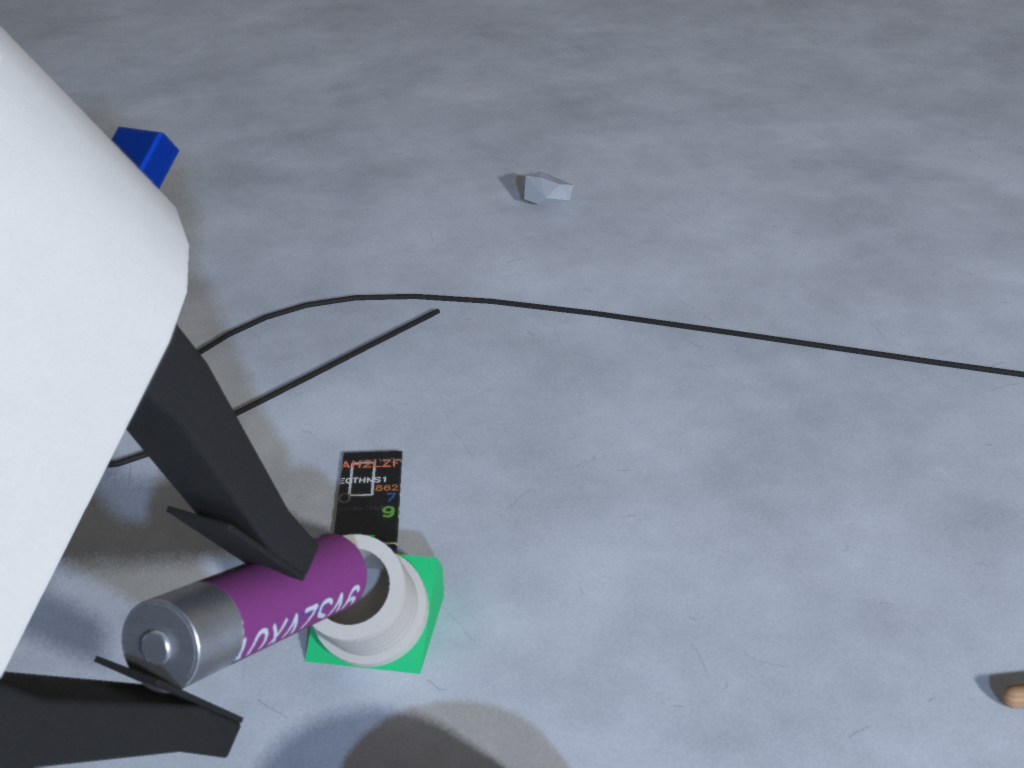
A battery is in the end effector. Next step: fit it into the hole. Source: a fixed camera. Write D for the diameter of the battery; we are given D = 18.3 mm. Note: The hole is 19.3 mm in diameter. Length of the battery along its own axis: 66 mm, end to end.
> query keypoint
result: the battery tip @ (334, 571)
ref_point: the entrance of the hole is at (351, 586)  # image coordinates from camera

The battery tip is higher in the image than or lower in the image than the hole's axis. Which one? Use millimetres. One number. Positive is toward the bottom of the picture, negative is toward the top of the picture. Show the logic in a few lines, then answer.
Tip at (334, 571), hole at (351, 586)
Gap along the axis ≈ 13.5 mm
Pushed straight in, it lands at (346, 585)
Its miss has a component of 1.2 px toward the top of the picture
Scale that way ≈ 4.01 px/mm
Offset = 1.2 / 4.01 = 0.3 mm
Answer: -0.3
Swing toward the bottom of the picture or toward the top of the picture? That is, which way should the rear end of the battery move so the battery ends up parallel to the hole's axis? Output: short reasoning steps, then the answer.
Tip at (334, 571)
50 mm back along its center line: (206, 626)
If it were straight, that would be at (277, 508)
The difference has a component of 106.4 px toward the bottom of the picture
At about 4.88 px/mm, that's 106.4 / 4.88 = 21.8 mm
Its rear end leans asin(21.8 / 50) = 26° that way, so its tip points toward the top of the picture
Answer: Up
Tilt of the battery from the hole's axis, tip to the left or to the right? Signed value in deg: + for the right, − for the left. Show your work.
Tip at (334, 571)
50 mm back along its center line: (206, 626)
If it were straight, that would be at (277, 508)
The difference has a component of 73.5 px to the left
At about 4.86 px/mm, that's 73.5 / 4.86 = 15.1 mm
Its rear end leans asin(15.1 / 50) = 18° that way, so its tip points to the right
Answer: +18
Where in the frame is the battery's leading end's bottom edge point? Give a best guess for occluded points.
(341, 609)
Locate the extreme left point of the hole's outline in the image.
(312, 587)
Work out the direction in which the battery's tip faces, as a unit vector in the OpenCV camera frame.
[0.39, -0.09, 0.92]
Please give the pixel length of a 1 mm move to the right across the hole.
4.0
